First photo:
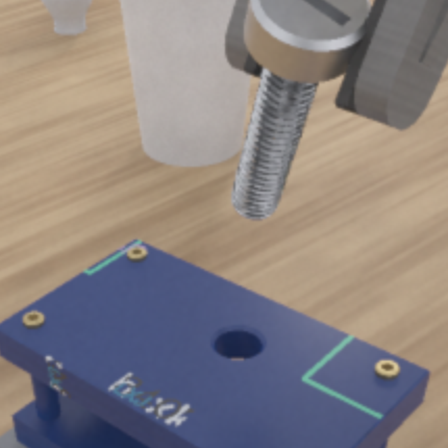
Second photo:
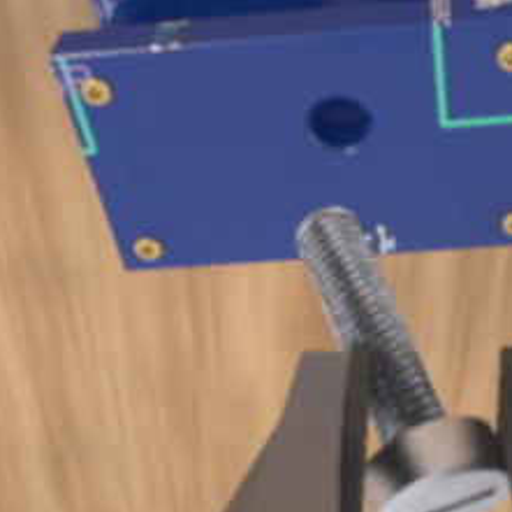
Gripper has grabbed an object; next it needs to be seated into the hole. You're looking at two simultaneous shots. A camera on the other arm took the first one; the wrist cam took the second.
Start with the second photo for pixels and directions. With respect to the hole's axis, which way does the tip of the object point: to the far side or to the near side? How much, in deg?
8° to the near side
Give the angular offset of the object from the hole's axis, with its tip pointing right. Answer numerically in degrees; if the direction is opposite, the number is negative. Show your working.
Tip at (325, 228)
30 mm back along its center line: (414, 432)
If it were straight, that would be at (306, 416)
The difference has a component of 111.3 px right
At about 9.67 px/mm, that's 111.3 / 9.67 = 11.5 mm
Its rear end leans asin(11.5 / 30) = 23° that way, so its tip points left
Final answer: -23
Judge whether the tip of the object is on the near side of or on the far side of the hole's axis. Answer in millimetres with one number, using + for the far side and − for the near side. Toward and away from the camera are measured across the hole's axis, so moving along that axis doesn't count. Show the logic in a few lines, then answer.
The second photo: tip at (325, 228), hole at (339, 126)
The first photo: tip at (254, 201), hole at (238, 341)
Let g be the gap along the axis, d the offset away from the second photo's camera, and s the offset to the right in the second photo
s ≈ -0.5 mm
In the second photo it looks 12.5 mm out along the axis: 0.55 g + 0.84 d = 12.5
In the first photo it looks 22.8 mm out along the axis: 0.78 g - 0.41 d - 0.47 s = 22.8
Solving: g = 27.3 mm, d = -3.0 mm
Final answer: -3.0
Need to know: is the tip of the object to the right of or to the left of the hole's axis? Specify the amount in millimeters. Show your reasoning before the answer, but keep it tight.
Tip at (325, 228), hole at (339, 126)
Gap along the axis ≈ 27.3 mm
Pushed straight in, it lands at (337, 108)
Its miss has a component of 3.4 px left
Scale that way ≈ 6.94 px/mm
Offset = 3.4 / 6.94 = 0.5 mm
Final answer: 0.5 mm left
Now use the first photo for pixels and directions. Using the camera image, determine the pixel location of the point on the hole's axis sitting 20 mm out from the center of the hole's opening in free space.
(241, 247)
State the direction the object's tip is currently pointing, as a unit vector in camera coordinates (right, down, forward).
[-0.09, 0.42, 0.90]
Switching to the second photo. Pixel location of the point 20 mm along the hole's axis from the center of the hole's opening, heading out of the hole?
(331, 210)
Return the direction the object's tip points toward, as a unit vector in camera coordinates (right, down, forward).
[-0.35, -0.74, 0.57]
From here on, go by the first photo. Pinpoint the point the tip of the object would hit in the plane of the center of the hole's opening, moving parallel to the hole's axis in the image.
(248, 334)
